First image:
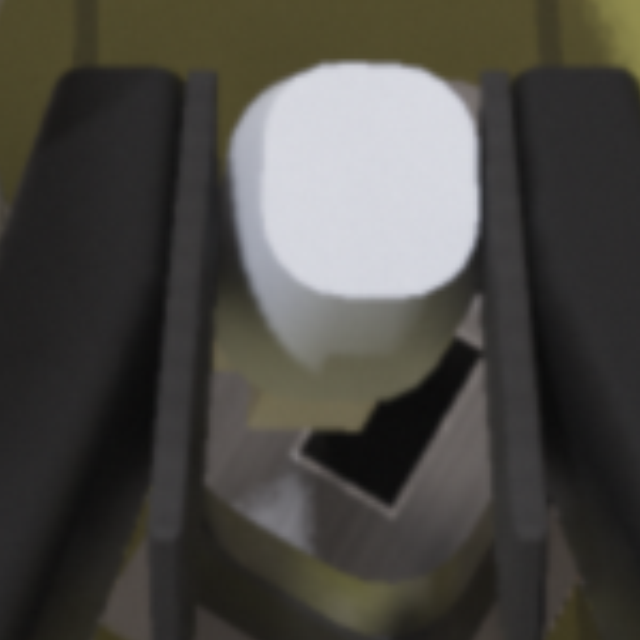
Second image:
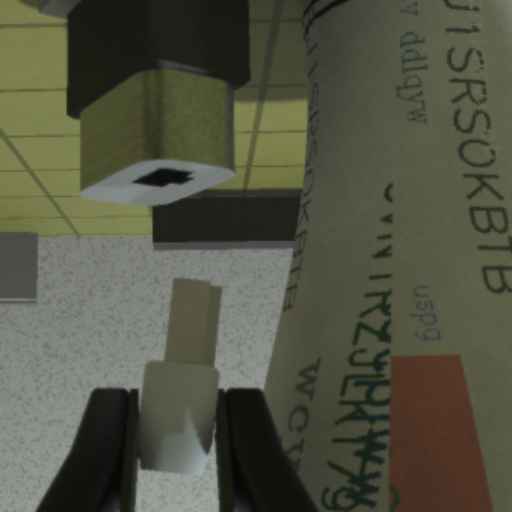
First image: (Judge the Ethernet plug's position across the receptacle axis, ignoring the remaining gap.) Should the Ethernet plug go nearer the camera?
No

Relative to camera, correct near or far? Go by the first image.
Far

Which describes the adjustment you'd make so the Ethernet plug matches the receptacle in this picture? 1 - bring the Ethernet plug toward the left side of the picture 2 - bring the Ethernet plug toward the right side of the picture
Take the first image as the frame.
2

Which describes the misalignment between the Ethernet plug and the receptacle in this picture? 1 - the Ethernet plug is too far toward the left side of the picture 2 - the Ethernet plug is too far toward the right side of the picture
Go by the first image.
1

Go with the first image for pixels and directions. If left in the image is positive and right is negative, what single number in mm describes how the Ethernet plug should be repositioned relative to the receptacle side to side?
-5 mm

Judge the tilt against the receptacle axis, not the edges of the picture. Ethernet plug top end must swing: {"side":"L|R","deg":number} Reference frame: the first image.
{"side":"L","deg":7}

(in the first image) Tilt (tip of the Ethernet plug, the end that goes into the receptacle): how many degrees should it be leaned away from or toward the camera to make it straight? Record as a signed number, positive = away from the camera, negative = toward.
-4°

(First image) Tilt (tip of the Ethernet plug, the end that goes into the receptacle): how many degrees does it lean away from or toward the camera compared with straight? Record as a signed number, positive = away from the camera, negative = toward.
4°

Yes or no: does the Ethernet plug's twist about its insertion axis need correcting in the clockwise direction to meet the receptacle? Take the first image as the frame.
Yes

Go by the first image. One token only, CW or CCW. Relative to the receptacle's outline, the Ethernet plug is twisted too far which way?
CCW
